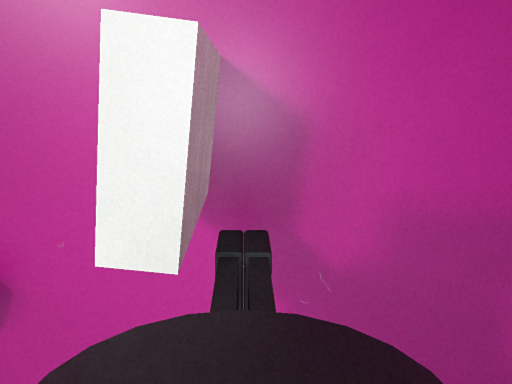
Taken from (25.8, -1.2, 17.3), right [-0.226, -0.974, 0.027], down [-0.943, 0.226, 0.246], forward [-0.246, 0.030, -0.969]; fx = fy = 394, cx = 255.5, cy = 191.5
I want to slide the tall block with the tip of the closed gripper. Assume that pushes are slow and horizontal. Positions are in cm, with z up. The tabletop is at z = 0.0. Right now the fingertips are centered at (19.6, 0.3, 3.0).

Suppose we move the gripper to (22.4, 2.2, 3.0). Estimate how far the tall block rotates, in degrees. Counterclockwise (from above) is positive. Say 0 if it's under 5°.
-24
